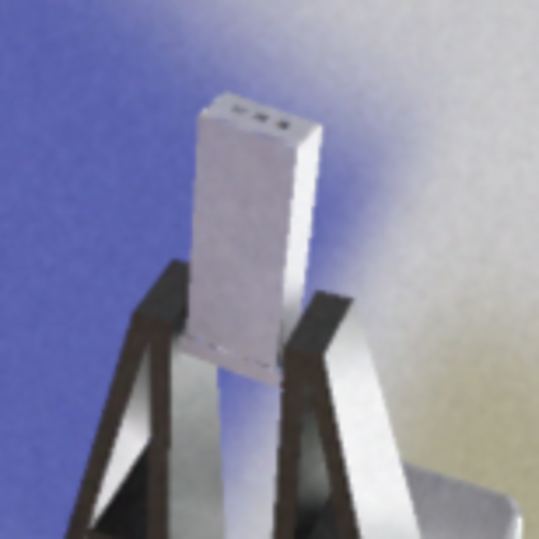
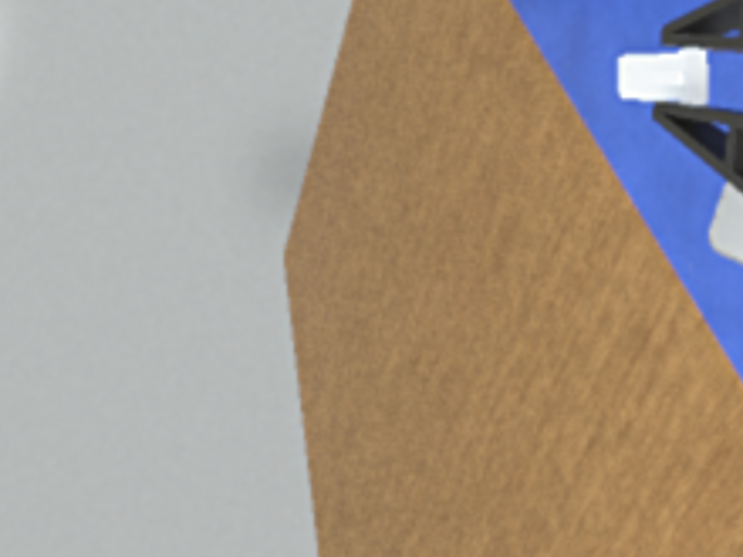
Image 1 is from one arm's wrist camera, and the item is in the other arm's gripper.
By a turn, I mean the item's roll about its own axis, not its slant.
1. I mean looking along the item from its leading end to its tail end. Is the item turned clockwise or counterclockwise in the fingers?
Clockwise

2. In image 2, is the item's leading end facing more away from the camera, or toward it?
Away

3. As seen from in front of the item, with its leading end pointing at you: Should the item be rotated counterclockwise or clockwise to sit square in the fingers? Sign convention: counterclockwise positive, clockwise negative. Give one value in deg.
+7
